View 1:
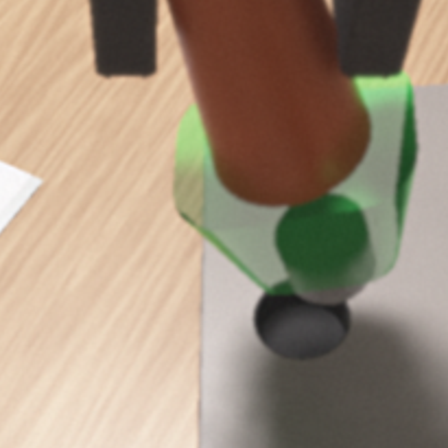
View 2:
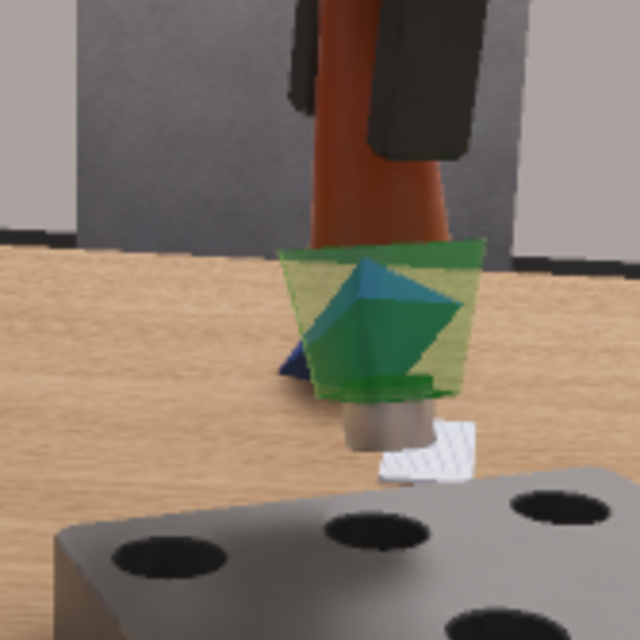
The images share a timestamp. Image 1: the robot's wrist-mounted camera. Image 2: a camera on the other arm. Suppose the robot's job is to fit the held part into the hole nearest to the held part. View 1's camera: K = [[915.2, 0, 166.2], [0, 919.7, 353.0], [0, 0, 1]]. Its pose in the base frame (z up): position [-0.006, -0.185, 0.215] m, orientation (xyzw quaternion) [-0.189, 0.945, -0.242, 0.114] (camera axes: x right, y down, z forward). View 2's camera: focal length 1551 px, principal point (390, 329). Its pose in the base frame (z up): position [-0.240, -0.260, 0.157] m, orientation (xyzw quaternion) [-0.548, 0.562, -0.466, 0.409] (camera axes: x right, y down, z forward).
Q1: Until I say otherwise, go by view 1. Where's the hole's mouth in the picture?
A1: (301, 317)
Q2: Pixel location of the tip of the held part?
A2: (332, 268)
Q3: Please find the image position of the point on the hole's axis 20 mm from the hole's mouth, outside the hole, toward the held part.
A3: (301, 259)
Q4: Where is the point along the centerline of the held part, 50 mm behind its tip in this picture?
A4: (268, 75)
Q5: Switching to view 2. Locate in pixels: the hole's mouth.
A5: (377, 530)
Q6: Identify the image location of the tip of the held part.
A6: (390, 446)
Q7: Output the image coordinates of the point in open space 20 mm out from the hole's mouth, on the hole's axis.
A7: (382, 427)
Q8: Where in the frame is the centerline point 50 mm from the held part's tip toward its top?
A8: (375, 165)
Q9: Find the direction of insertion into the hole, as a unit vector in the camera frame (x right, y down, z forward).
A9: [-0.05, 0.97, 0.23]
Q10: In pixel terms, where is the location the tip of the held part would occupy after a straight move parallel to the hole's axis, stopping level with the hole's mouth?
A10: (385, 541)
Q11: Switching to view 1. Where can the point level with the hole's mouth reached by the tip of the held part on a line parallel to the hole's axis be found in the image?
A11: (329, 320)
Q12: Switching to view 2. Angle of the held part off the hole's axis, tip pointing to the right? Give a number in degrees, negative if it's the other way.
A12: +6
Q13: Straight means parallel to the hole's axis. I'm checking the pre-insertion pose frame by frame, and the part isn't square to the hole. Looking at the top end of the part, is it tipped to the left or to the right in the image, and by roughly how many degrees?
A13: To the left, about 6°
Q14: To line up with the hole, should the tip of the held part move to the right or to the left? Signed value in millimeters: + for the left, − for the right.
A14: +1.6
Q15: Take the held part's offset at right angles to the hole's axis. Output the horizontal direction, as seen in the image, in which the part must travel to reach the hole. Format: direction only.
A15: left
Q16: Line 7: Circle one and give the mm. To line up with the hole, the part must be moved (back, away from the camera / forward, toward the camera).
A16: Back, away from the camera, 5.4 mm
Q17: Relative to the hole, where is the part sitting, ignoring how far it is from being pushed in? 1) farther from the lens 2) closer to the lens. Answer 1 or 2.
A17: 2
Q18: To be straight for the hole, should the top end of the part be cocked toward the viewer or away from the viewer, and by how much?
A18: Toward the viewer, 11°
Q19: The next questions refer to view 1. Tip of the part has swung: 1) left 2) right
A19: 2
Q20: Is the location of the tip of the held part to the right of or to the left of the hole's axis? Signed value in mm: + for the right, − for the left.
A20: +5.6
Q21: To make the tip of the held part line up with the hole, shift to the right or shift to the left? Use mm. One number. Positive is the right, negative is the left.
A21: -5.6
